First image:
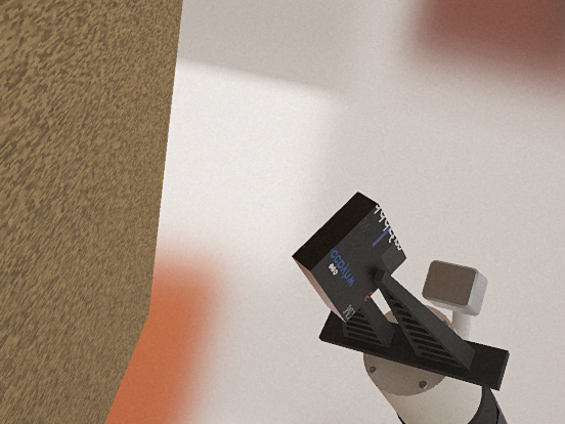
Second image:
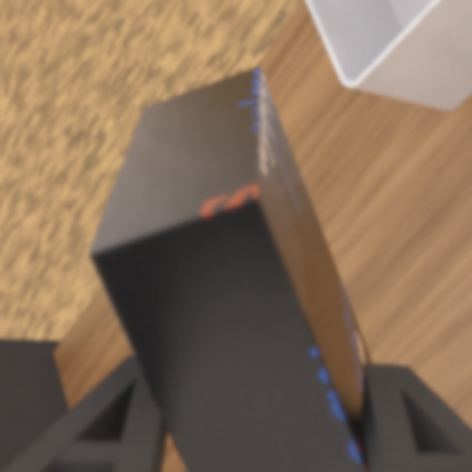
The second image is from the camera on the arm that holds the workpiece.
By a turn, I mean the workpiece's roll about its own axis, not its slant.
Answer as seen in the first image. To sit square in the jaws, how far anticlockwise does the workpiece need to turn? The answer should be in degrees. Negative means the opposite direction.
23
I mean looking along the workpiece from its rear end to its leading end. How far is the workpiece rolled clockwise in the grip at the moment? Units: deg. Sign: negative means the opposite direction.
-23
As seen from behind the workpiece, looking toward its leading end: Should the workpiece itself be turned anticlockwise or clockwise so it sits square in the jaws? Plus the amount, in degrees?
23° clockwise
